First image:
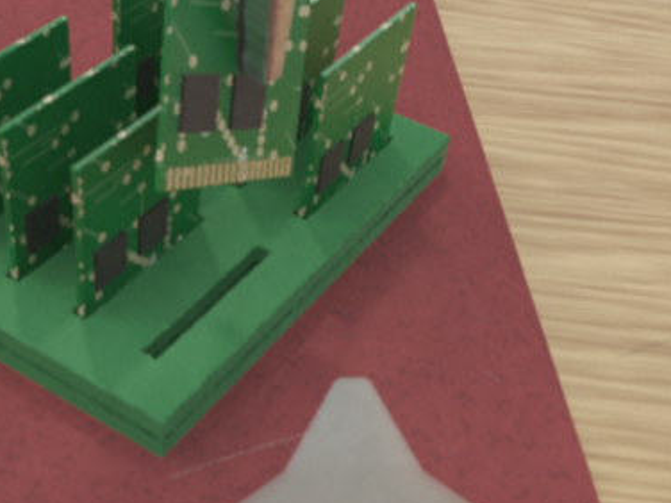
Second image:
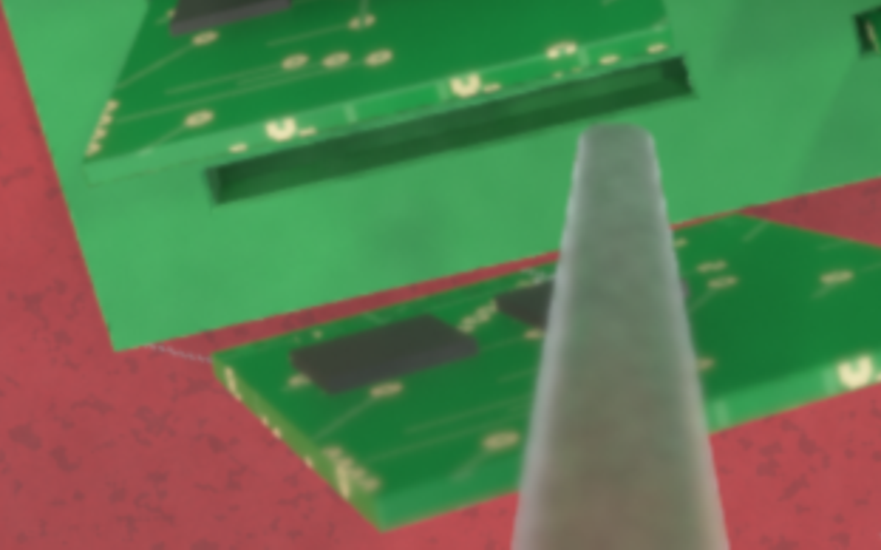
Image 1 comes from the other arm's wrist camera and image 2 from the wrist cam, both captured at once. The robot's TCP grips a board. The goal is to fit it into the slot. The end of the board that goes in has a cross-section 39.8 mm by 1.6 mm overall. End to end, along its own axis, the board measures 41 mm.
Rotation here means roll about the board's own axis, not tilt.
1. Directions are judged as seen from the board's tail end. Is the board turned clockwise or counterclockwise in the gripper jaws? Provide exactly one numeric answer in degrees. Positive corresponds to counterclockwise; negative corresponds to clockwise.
+4
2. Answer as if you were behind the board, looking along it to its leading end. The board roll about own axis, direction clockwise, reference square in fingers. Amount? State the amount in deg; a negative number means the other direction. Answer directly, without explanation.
-4
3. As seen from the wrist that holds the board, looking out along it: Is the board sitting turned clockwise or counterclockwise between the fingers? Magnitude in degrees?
counterclockwise, 4 deg
